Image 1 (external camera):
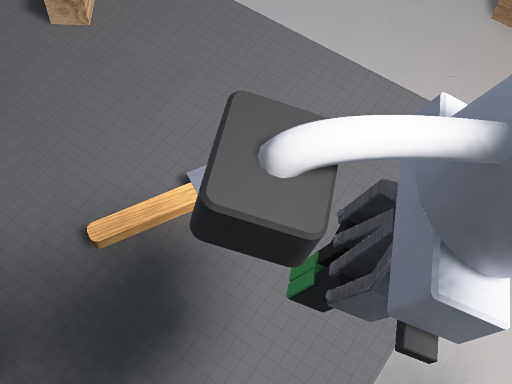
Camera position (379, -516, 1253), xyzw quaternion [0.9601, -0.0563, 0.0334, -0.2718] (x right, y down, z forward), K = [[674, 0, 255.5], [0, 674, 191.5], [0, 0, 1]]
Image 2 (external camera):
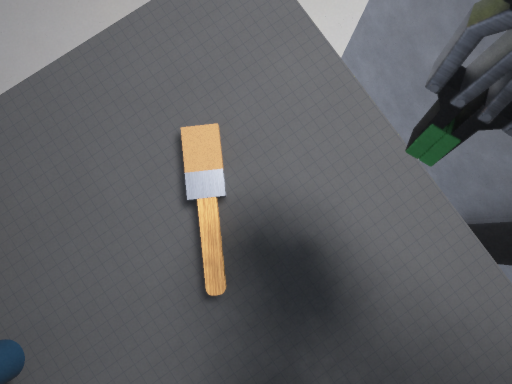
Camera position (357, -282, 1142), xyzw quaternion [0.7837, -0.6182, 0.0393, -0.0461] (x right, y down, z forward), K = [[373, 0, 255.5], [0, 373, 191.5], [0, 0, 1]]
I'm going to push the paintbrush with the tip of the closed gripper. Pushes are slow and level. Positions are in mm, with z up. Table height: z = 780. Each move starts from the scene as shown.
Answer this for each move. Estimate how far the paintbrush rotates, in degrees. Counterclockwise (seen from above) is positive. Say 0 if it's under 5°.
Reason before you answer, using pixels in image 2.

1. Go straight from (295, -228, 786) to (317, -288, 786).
Center of mass: (207, 196)
Path: (183, 288) to (250, 280)
Looking along the push, its line passes 83 mm right of the center of mass.
Pushing on the right turns it counterclockwise.
Answer: 30

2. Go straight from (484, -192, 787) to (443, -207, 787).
Center of mass: (207, 196)
Path: (196, 91) to (200, 133)
The line of the push goes through the center of mass.
That leaves almost no lever to turn it.
Answer: 0

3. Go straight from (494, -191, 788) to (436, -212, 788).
Center of mass: (207, 196)
Path: (197, 81) to (203, 141)
Looking along the push, its line passes 2 mm left of the center of mass.
That leaves almost no lever to turn it.
Answer: 0
